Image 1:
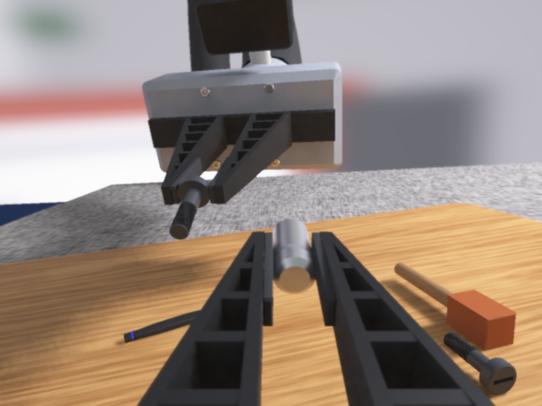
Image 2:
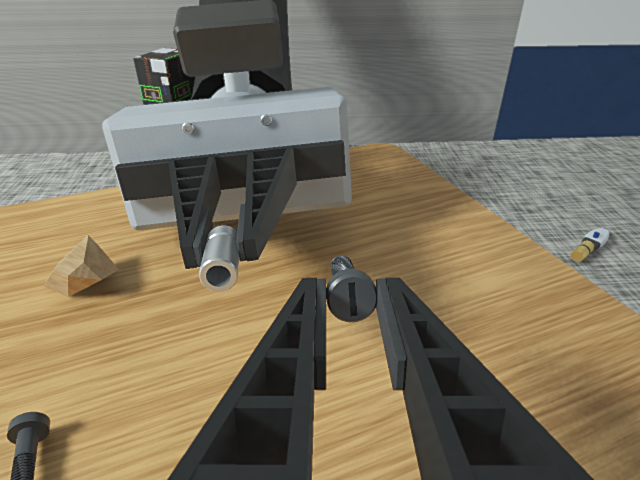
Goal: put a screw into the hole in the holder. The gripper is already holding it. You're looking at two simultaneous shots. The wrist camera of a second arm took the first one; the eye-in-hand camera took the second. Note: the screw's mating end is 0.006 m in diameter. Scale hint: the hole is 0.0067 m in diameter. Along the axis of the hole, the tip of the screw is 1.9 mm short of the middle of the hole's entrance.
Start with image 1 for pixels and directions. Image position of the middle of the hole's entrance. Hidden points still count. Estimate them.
(290,234)
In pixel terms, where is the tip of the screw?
(178,232)
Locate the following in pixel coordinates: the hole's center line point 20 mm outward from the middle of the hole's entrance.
(287,207)
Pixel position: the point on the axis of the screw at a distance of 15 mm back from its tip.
(189,204)
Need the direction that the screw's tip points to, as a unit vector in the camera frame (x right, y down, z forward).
[-0.05, 0.55, -0.83]
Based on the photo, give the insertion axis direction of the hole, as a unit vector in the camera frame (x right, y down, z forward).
[0.00, 0.37, -0.93]
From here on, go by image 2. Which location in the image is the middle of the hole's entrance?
(218,276)
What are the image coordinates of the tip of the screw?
(341,265)
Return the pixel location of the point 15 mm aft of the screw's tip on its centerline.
(347,283)
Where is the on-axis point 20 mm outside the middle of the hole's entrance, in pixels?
(211,319)
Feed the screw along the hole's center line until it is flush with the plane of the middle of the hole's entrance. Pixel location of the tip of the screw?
(340,262)
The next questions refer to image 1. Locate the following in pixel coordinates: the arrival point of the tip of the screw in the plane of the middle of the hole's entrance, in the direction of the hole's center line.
(177,235)
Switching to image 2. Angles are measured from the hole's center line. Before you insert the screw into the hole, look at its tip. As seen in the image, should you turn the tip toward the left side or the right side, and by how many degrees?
The left side, 3 degrees
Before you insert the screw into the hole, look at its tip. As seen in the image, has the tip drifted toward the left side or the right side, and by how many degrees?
The right side, 3 degrees
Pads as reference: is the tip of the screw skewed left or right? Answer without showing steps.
left
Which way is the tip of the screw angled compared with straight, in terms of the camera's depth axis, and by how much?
Away from the camera, 12°
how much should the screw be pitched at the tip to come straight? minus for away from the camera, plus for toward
+12°
